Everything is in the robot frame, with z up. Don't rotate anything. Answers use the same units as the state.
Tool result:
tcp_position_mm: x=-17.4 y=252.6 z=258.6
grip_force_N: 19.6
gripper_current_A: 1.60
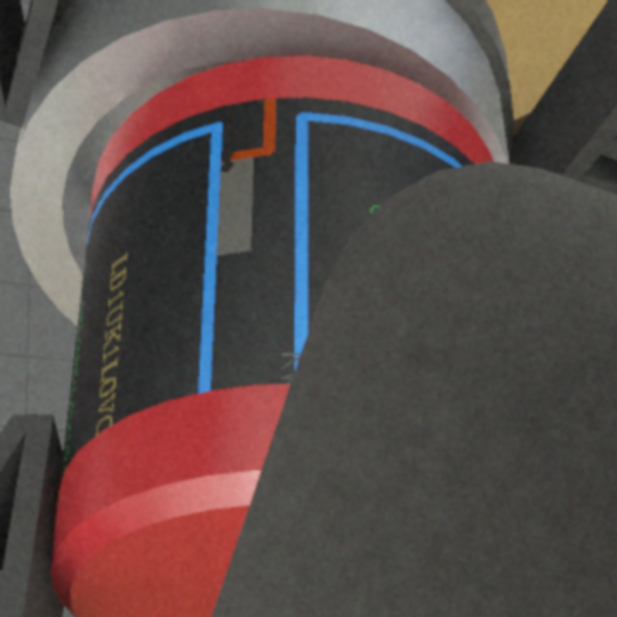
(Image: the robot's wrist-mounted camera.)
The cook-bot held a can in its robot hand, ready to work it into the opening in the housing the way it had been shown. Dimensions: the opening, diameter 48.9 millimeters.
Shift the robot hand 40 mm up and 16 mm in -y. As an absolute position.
x=-17.4 y=236.6 z=298.6
